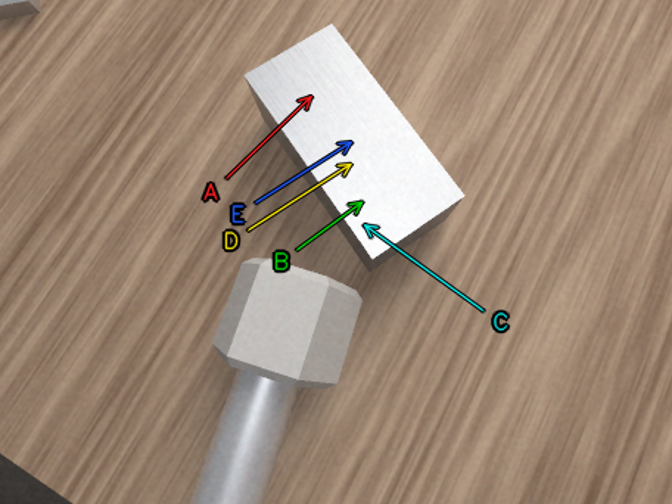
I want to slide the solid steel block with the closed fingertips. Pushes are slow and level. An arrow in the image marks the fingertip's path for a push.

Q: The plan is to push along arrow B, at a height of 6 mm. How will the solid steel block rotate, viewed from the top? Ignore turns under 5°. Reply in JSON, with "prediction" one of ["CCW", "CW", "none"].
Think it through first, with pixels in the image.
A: The push goes from (296, 249) to (361, 202).
In the image, it goes mostly right.
The center of mass is at (351, 152). Projected to the push's height, it's at (351, 164).
The push's line passes below the center of mass.
Pushing right, below the center of mass, turns it counterclockwise.
Answer: {"prediction": "CCW"}
